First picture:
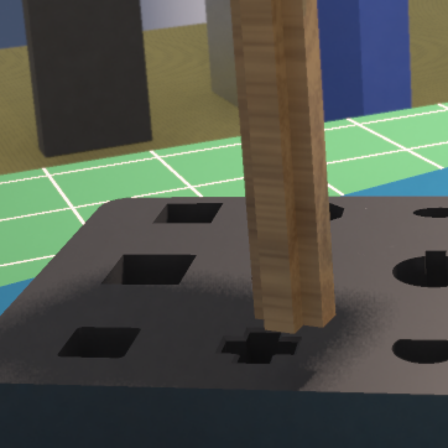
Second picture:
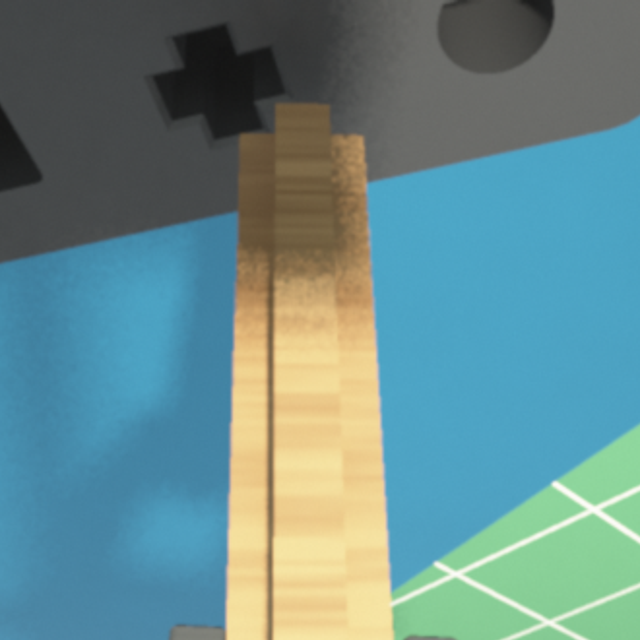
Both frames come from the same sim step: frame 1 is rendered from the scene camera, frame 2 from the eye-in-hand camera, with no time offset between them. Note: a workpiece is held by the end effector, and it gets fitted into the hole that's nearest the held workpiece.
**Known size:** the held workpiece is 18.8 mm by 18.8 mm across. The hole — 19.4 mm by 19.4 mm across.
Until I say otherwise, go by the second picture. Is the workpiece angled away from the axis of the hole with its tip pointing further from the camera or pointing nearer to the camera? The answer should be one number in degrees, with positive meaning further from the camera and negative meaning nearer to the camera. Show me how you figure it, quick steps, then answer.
If it were straight, the workpiece would be seen about 40° from end-on
It's seen about 39° from end-on
Its tail end leans 40 - 39 = 1° nearer to the camera, so its tip points further from the camera
Answer: 1
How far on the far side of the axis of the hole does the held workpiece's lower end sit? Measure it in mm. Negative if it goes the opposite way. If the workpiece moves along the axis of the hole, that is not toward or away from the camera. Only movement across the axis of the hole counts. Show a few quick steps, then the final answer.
The second picture: tip at x=301, y=156, hole at x=219, y=89
The first picture: tip at x=295, y=316, hole at x=258, y=345
Let g be the gap along the axis, d the offset away from the second picture's camera, and s the offset to the right in the second picture
s ≈ 12.8 mm
In the second picture it looks 8.7 mm out along the axis: 0.6 g + 0.8 d - 0.05 s = 8.7
In the first picture it looks 6.4 mm out along the axis: 0.9 g - 0.38 d - 0.21 s = 6.4
Solving: g = 11.4 mm, d = 3.1 mm
Answer: 3.1
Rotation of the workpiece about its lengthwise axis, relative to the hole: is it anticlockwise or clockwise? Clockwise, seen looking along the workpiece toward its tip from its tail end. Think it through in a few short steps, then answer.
Across its tip, its midline runs from x=241, y=155 to x=361, y=157
Matched to the hole, that would run from x=243, y=168 to x=360, y=143
So it's rolled about 16° clockwise
Answer: Clockwise
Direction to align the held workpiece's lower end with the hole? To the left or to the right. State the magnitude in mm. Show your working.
Tip at x=301, y=156, hole at x=219, y=89
Gap along the axis ≈ 11.3 mm
Pushed straight in, it lands at x=300, y=108
Its miss has a component of 80.3 px to the right
Scale that way ≈ 6.29 px/mm
Offset = 80.3 / 6.29 = 12.8 mm
Answer: Left, 12.8 mm
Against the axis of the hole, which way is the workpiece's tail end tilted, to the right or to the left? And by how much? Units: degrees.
Left, 1 deg
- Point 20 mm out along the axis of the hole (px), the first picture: x=253, y=273
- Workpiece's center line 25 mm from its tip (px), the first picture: x=288, y=223
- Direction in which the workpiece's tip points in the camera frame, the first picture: [0.07, 0.97, 0.24]
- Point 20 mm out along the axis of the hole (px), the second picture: x=217, y=176
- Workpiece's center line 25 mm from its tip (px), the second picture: x=303, y=273
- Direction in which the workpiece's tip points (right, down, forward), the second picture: [-0.02, -0.86, 0.51]
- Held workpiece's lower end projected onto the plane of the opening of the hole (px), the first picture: x=297, y=357
